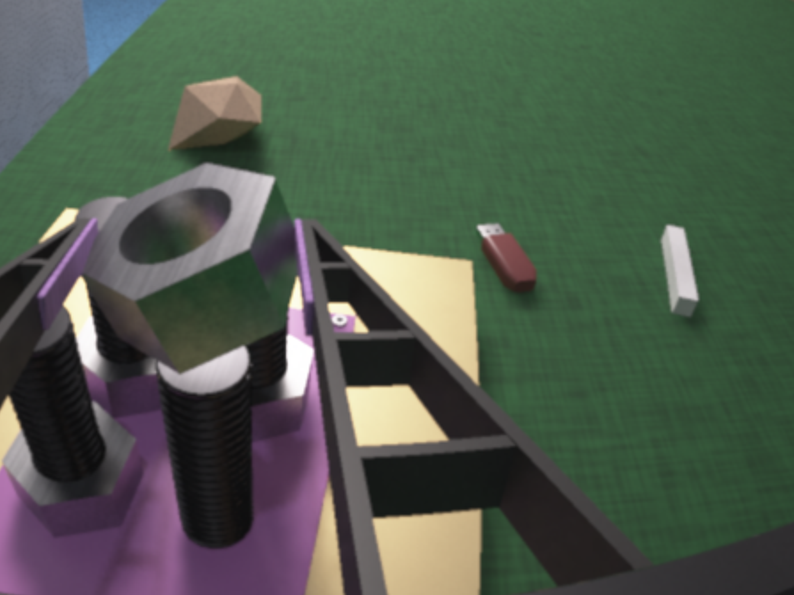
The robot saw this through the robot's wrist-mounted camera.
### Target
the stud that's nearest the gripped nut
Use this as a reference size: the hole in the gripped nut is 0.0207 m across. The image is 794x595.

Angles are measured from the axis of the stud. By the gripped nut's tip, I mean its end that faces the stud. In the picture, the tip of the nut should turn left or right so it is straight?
left

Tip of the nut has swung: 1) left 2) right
2

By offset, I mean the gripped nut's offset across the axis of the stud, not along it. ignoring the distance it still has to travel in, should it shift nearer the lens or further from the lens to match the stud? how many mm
further from the lens, 3 mm

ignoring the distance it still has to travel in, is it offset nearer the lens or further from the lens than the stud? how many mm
nearer the lens, 3 mm

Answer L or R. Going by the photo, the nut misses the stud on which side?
R
